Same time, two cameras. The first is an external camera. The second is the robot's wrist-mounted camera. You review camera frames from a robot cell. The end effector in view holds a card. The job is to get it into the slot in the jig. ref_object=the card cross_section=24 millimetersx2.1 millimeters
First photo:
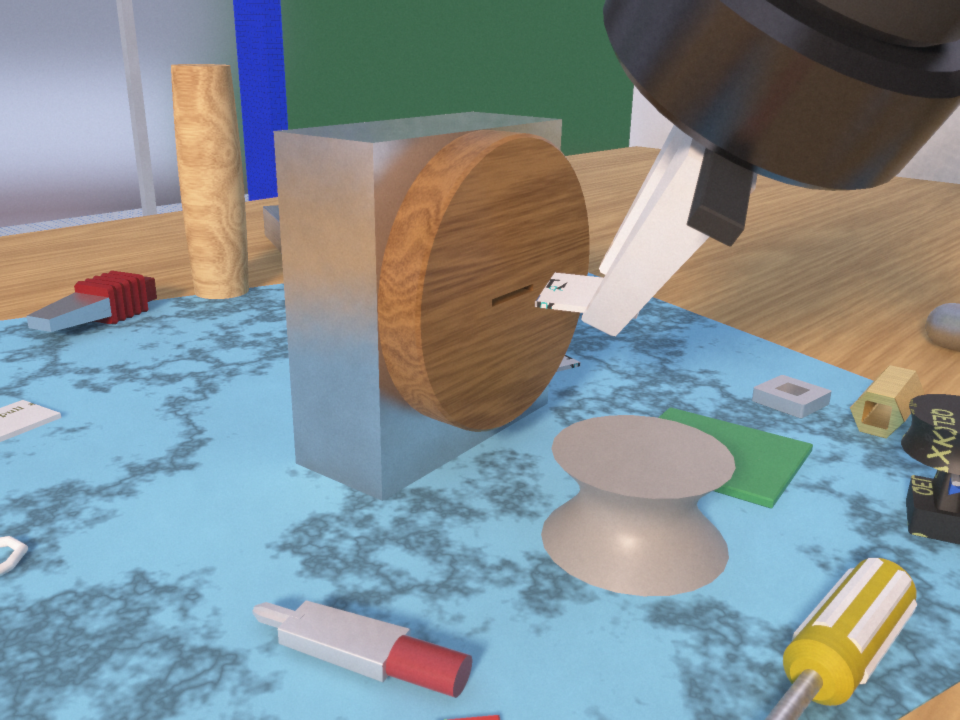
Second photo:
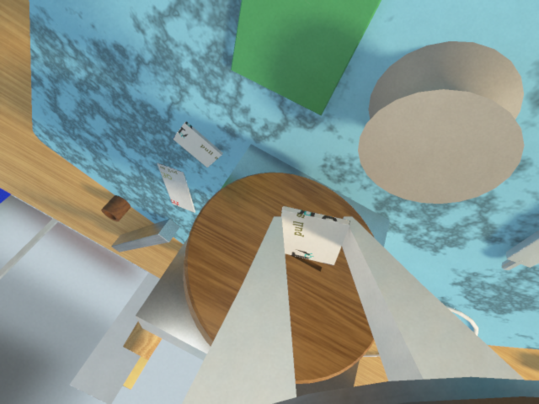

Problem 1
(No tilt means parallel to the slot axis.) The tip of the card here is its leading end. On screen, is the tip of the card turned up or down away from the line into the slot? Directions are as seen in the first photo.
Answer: down
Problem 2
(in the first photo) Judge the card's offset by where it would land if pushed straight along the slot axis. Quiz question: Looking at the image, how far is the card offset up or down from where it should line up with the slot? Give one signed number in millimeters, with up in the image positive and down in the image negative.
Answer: +4.1 mm
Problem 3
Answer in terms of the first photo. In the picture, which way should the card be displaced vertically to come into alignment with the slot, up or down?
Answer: Down
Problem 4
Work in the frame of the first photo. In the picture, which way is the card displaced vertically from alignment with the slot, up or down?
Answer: Up
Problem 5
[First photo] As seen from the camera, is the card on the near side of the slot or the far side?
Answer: near
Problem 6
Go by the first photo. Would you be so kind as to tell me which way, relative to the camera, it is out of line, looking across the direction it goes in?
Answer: Toward the camera
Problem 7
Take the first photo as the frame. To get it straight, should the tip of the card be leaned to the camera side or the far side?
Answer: Lean it 17° to the far side.
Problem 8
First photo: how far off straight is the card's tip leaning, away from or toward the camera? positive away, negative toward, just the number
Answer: -17°
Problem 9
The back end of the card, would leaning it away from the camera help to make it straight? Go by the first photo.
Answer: No
